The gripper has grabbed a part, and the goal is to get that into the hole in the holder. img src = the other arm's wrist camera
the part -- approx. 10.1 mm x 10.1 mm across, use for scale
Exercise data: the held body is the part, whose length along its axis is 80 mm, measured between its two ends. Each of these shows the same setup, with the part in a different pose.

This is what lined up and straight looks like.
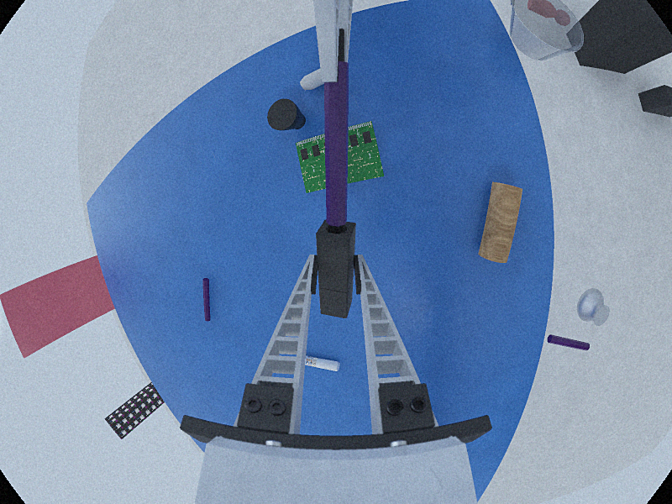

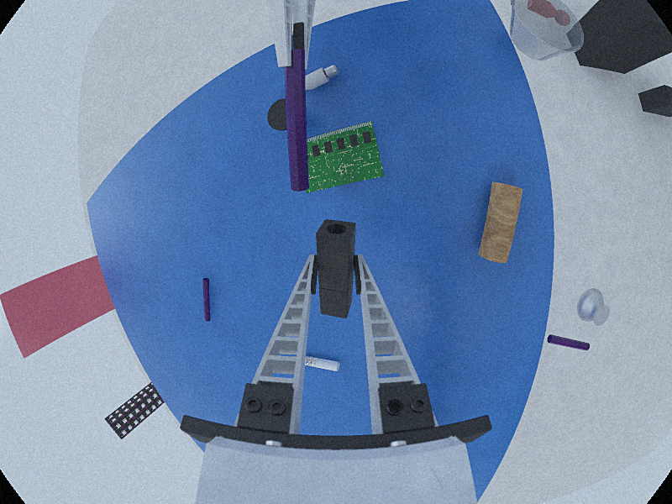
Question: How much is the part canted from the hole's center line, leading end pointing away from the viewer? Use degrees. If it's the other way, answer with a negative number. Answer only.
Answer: 0
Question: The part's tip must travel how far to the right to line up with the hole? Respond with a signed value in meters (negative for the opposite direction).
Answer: 0.0199
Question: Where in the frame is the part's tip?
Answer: (299, 188)
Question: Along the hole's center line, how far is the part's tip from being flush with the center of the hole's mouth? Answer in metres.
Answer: 0.0156 m
